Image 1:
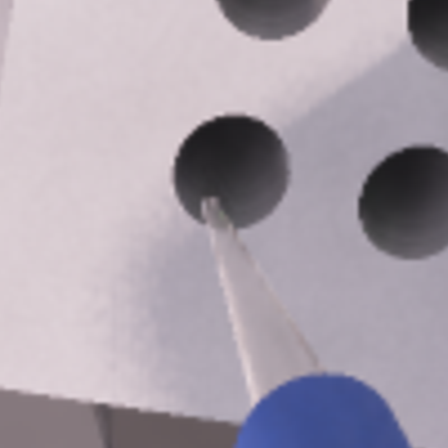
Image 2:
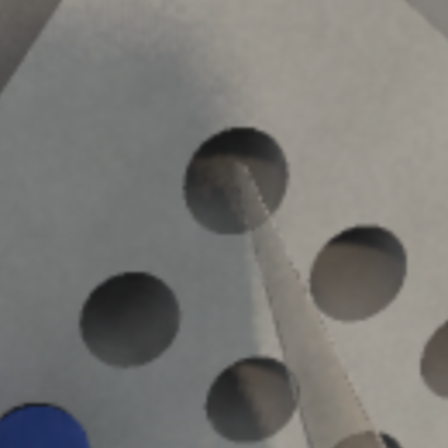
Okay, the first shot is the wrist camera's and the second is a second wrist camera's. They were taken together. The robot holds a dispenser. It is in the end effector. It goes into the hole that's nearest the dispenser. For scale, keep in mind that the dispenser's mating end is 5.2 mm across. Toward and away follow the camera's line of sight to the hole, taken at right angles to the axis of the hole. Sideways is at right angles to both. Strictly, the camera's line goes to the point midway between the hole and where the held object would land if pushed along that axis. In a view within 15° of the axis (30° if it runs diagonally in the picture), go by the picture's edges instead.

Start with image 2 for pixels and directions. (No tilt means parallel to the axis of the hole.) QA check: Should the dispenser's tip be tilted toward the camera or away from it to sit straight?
The tip should be tilted 2° away from the camera.
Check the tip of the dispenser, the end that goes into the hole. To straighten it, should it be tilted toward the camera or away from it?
Away from it
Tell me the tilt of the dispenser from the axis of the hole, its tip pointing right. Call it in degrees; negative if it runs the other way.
2
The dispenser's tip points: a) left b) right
b
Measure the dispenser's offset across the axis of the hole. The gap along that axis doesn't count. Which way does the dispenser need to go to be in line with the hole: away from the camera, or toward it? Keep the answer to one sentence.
It needs to go away from the camera.
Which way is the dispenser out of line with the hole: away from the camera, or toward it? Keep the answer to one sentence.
It is out of line toward the camera.
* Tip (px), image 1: [209, 204]
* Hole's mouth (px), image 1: [231, 173]
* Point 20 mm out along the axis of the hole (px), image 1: [263, 277]
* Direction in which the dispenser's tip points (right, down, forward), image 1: [-0.08, -0.54, 0.84]
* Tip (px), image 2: [239, 169]
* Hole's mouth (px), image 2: [236, 182]
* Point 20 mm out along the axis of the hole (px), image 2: [304, 331]
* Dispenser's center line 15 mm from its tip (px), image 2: [285, 291]
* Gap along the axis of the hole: 2.3 mm
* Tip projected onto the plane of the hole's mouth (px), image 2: [232, 154]
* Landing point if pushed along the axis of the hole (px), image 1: [206, 193]
